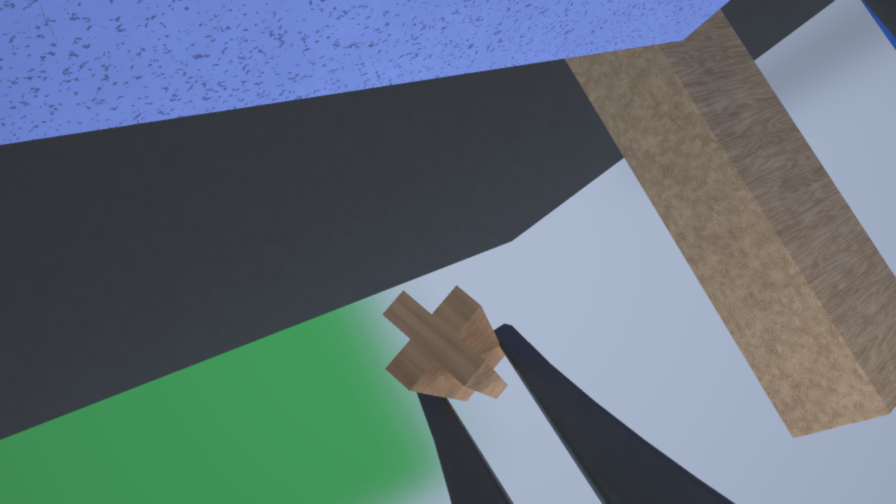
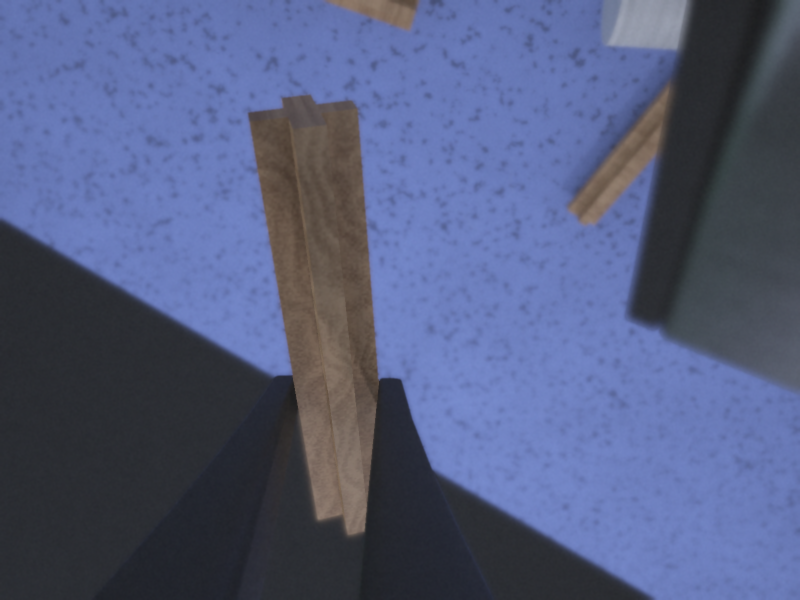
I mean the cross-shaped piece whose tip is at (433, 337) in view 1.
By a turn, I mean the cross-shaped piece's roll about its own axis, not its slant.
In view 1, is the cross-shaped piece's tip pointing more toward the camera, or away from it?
toward

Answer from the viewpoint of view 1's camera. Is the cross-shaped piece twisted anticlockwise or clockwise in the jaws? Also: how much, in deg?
anticlockwise, 16 deg

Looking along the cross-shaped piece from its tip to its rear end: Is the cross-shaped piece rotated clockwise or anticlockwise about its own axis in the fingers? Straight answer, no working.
anticlockwise

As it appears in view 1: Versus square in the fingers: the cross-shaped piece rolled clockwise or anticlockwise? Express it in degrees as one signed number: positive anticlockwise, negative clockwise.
16
